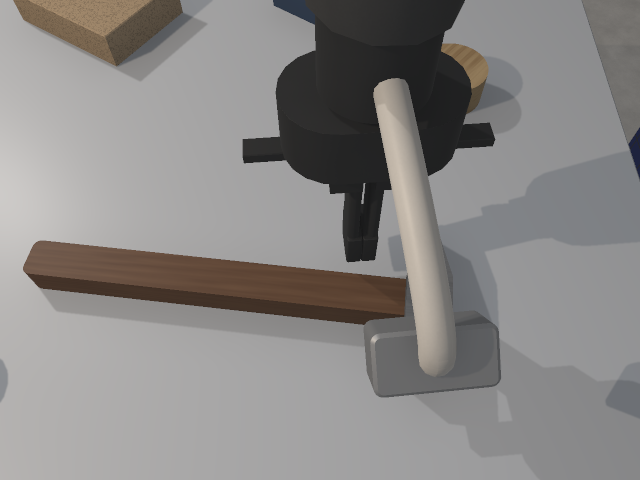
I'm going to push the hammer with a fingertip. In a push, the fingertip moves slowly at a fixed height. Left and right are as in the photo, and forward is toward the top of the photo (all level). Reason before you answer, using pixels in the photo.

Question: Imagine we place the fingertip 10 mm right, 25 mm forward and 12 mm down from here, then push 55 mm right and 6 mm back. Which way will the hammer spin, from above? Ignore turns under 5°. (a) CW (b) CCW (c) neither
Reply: Center of mass: (397, 306)
Path: (371, 221) to (453, 228)
Looking along the push, its line passes 61 mm left of the center of mass.
Pushing on the left turns it clockwise.
Answer: a
